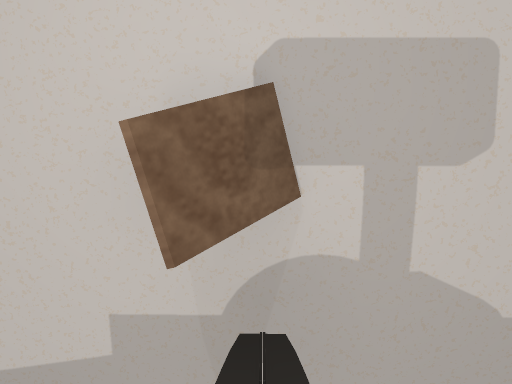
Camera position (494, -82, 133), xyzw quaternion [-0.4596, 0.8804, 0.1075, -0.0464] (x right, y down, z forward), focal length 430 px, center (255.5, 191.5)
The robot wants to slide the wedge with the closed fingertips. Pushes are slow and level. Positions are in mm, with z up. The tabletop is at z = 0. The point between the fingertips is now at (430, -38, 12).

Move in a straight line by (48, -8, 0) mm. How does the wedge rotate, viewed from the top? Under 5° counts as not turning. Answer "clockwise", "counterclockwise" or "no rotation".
clockwise

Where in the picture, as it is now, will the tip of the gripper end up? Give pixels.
(190, 209)

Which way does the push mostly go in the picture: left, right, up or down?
up

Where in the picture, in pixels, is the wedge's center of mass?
(210, 165)

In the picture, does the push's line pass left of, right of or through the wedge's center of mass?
Left of it

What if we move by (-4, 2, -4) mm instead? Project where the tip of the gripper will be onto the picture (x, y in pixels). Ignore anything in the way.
(264, 349)
